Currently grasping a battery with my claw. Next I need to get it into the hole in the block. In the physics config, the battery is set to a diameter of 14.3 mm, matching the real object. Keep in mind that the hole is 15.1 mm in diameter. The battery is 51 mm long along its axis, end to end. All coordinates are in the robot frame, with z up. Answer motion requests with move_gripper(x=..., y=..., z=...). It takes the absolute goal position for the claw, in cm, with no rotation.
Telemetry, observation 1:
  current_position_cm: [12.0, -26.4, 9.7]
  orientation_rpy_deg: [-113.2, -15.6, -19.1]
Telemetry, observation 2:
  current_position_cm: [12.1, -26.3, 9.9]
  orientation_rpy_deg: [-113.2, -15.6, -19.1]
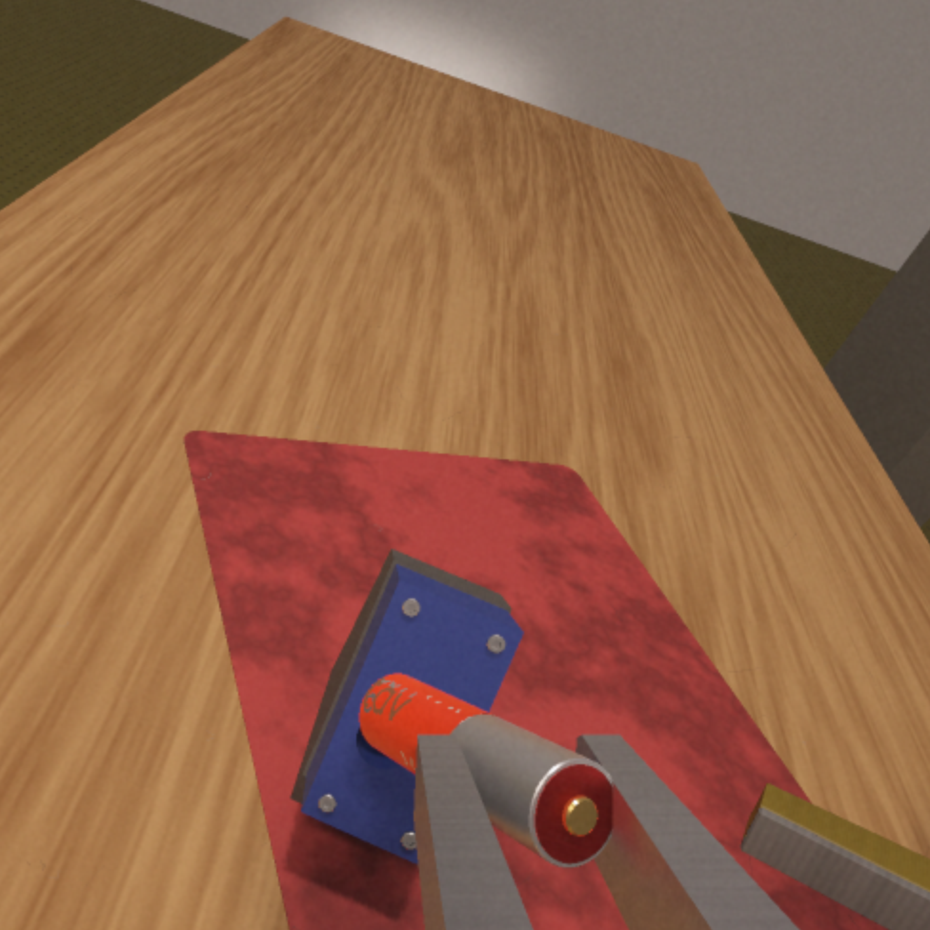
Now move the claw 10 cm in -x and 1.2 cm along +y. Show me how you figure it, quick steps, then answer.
Now at [12.1, -26.3, 9.9]
Move by [-10.0, 1.2, 0.0]
x: 12.1 - 10.0 = 2.1
y: -26.3 + 1.2 = -25.1
z: 9.9 + 0.0 = 9.9
Answer: move_gripper(x=2.1, y=-25.1, z=9.9)

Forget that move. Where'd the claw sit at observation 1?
[12.0, -26.4, 9.7]

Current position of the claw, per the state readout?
[12.1, -26.3, 9.9]

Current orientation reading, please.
[-113.2, -15.6, -19.1]
